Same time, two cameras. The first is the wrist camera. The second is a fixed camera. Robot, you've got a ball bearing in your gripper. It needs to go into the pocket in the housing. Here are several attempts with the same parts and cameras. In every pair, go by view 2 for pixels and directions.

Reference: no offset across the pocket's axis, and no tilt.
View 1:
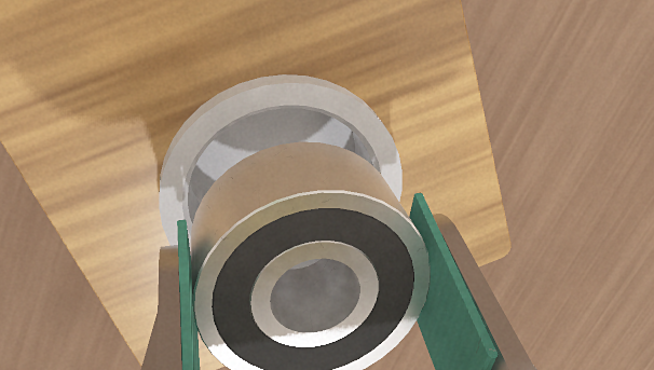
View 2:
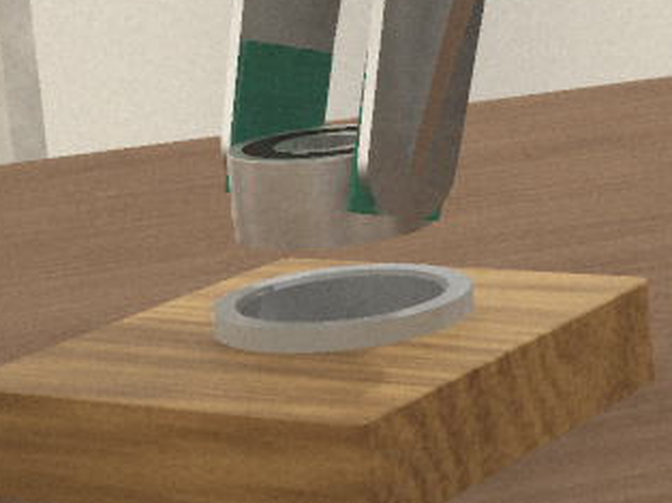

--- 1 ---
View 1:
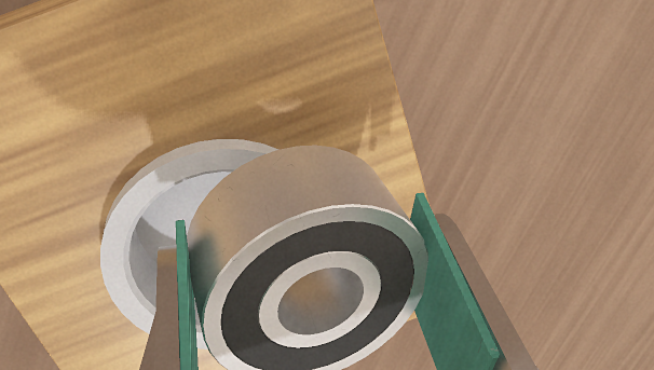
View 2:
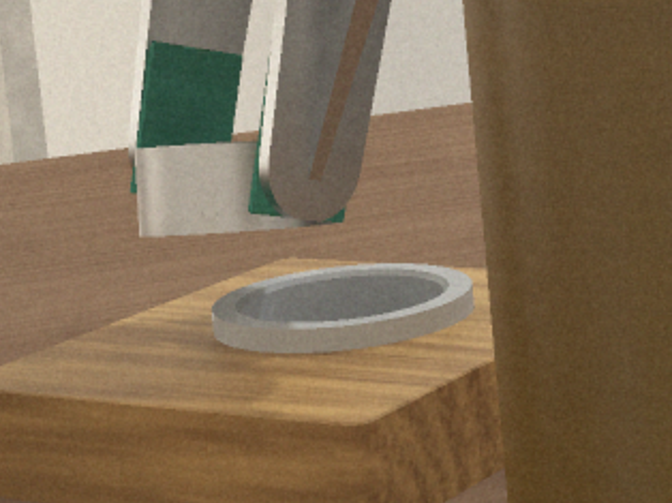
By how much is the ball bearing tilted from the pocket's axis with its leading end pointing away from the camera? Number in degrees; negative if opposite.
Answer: -10.2
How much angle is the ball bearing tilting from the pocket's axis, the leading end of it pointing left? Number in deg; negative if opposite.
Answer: +2.3
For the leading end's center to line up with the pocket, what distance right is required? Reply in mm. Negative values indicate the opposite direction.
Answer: +19
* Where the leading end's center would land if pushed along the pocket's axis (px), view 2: [249, 302]
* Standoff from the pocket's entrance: 15 mm

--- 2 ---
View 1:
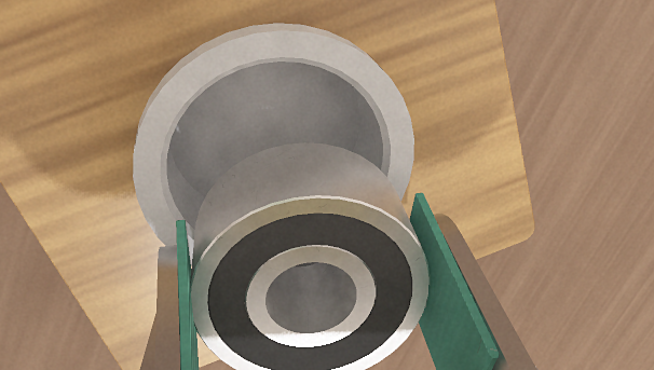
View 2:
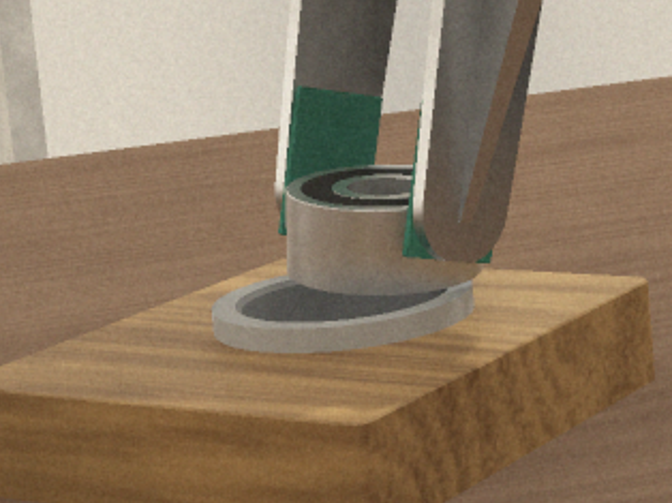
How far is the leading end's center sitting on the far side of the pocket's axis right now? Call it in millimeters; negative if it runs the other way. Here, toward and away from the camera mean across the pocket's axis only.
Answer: +11
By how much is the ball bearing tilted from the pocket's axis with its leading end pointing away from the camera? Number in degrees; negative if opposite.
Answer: +3.0
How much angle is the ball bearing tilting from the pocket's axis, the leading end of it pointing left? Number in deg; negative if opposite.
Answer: +4.4
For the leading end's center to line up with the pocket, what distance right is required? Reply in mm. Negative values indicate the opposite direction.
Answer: -9
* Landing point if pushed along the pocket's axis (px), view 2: [386, 277]
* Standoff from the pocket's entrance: 2 mm

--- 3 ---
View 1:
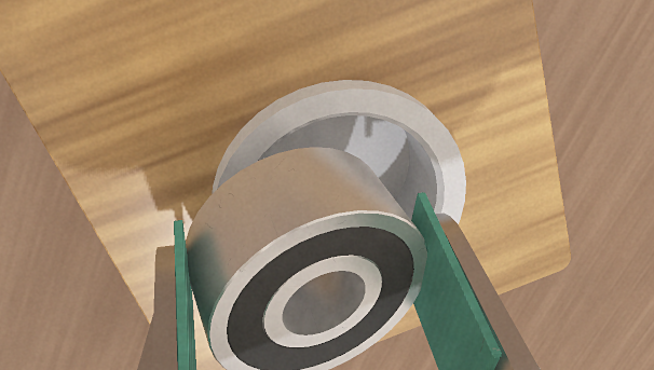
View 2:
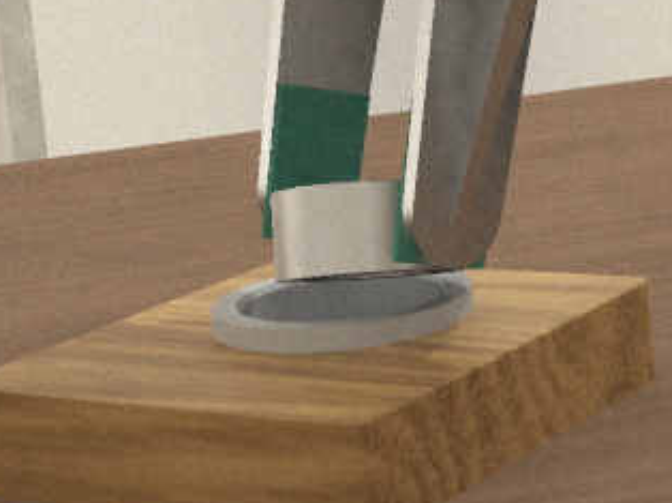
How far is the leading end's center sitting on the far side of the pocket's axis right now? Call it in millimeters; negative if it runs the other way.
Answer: -10
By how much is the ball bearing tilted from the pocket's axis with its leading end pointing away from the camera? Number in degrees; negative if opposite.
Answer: -15.0
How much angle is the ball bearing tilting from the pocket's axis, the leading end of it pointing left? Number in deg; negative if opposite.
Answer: +2.1
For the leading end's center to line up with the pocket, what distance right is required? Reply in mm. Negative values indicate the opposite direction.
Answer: -8
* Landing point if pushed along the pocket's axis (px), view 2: [380, 301]
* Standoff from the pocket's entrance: 6 mm

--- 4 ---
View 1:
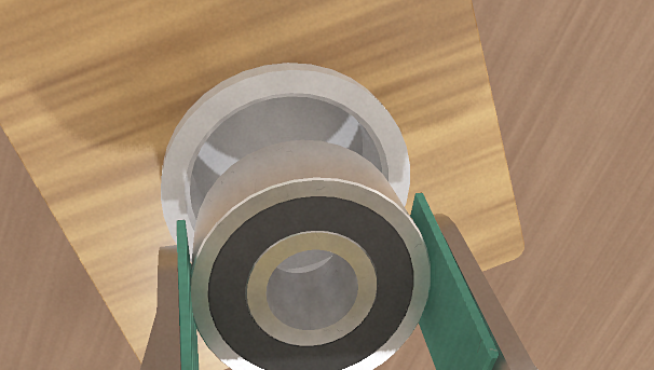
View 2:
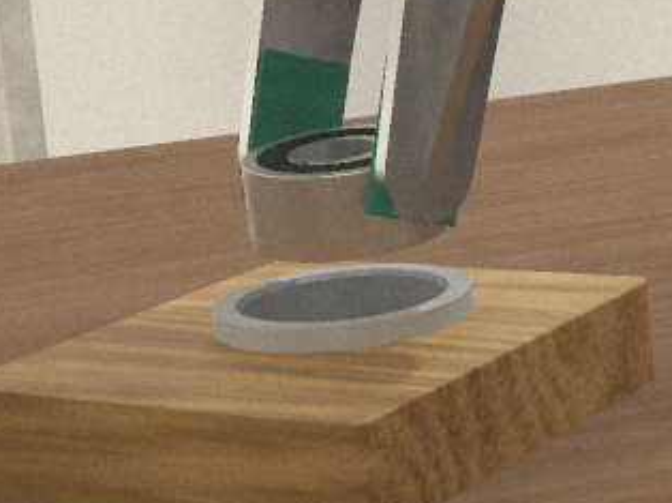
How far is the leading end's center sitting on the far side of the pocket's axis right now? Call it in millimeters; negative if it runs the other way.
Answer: +3
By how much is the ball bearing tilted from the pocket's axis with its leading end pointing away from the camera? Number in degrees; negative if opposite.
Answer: +4.1
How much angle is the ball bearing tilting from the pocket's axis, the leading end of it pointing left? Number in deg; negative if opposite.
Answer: -1.5
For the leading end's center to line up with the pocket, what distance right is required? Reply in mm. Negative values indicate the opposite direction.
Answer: -3
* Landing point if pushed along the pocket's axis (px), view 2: [357, 290]
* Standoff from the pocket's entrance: 12 mm

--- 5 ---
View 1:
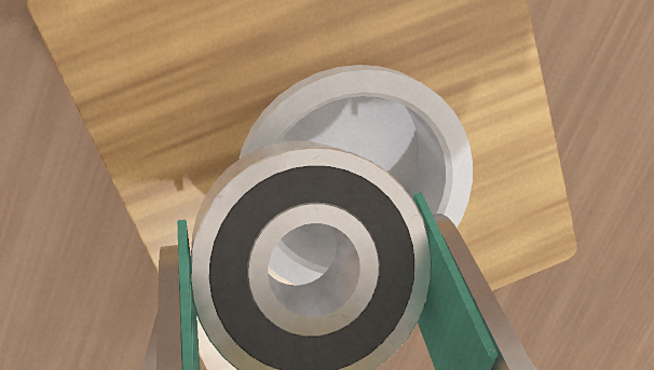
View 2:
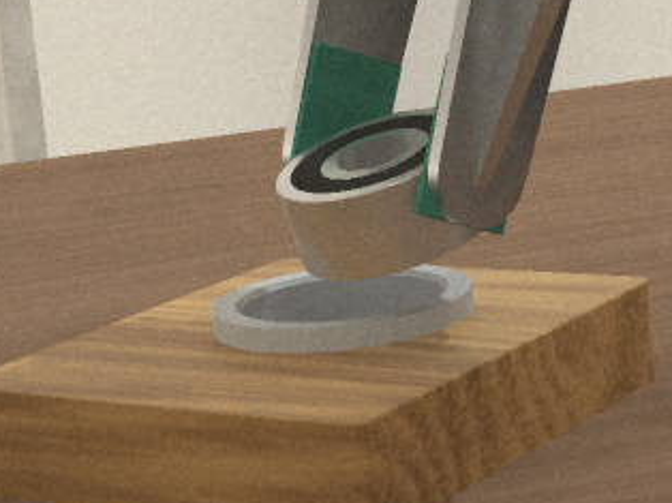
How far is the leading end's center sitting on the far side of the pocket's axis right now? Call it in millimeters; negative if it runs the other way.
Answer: -11
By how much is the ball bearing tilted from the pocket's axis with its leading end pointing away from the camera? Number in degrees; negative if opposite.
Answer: +9.9
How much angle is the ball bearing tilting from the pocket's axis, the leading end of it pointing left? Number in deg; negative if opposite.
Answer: -12.7
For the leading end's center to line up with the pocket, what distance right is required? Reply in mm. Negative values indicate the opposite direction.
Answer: -13
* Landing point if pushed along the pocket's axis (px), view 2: [407, 299]
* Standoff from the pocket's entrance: 14 mm
